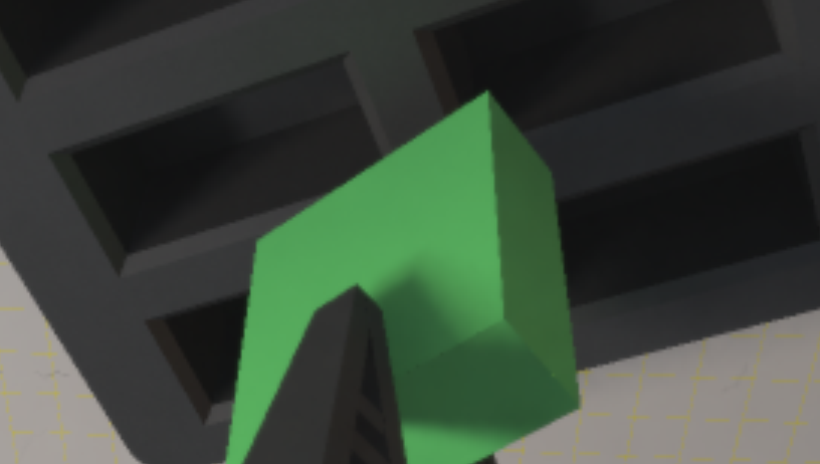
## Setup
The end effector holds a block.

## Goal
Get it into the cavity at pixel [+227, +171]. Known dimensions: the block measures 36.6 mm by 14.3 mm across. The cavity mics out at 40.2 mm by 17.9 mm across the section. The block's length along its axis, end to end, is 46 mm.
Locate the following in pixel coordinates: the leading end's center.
(400,207)

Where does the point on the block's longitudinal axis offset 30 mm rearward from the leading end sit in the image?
(398,350)

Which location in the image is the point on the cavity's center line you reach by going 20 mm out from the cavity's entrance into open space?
(211,255)

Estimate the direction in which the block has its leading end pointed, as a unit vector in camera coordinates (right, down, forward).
[0.07, -0.66, 0.75]

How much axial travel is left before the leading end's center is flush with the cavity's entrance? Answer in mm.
9.8 mm

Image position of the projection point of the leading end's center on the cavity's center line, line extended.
(220,211)

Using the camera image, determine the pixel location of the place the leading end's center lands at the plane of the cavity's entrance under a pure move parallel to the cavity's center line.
(401,167)

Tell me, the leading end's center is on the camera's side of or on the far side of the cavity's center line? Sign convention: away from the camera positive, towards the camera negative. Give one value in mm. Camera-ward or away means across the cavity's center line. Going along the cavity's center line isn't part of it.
-3.7

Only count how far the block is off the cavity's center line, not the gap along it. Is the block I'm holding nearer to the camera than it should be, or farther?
It's nearer than it should be.

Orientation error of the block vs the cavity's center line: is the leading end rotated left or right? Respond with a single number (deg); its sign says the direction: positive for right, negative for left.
0

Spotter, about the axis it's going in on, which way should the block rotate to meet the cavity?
Clockwise
